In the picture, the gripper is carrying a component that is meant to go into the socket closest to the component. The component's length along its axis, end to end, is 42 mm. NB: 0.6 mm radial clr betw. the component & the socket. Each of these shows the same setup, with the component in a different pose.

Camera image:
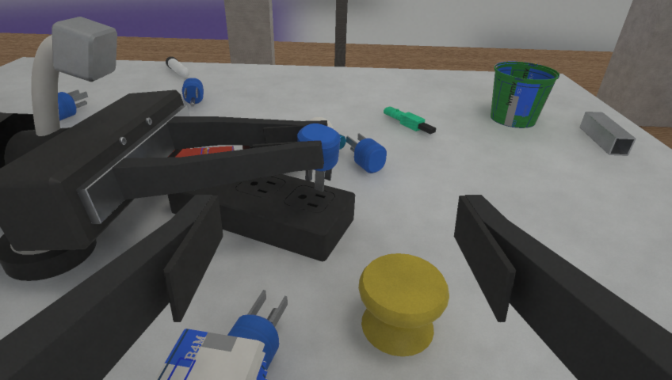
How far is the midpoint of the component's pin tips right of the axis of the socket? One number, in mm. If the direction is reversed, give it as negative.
5
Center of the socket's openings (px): (309, 198)

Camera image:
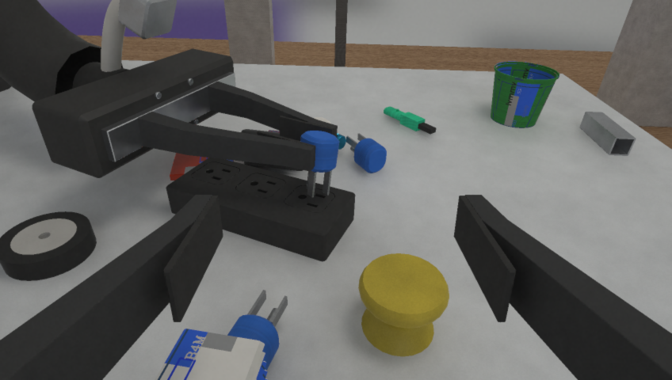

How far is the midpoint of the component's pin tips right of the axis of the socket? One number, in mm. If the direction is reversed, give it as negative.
3
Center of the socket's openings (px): (309, 198)

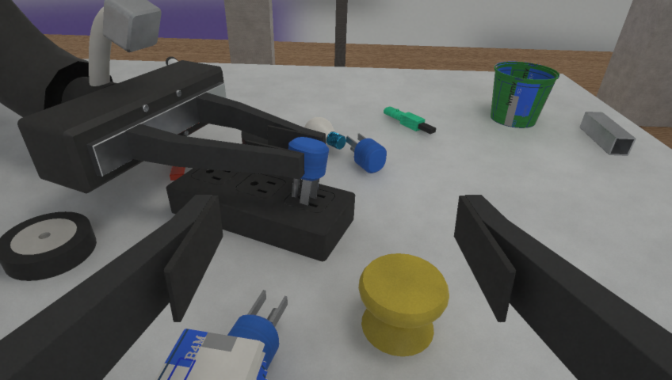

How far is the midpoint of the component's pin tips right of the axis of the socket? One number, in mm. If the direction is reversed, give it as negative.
-6
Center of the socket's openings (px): (309, 198)

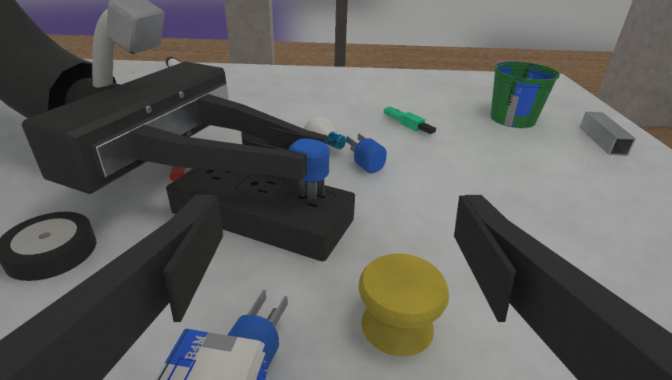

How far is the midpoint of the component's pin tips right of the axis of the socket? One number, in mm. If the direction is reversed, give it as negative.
0
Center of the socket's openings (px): (309, 198)

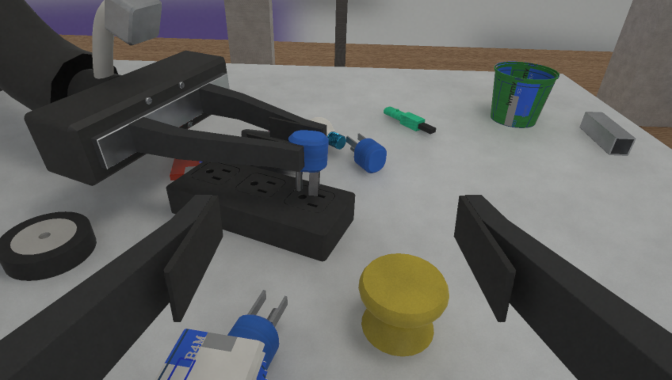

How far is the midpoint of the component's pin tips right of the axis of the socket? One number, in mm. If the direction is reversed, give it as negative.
-2
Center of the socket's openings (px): (309, 198)

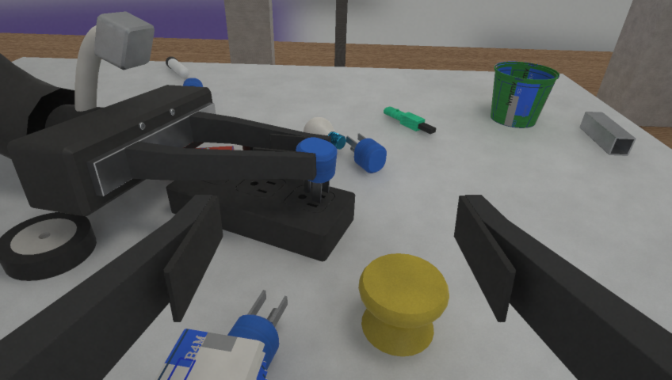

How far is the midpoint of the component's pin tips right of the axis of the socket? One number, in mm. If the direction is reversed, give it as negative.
3
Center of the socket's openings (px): (309, 198)
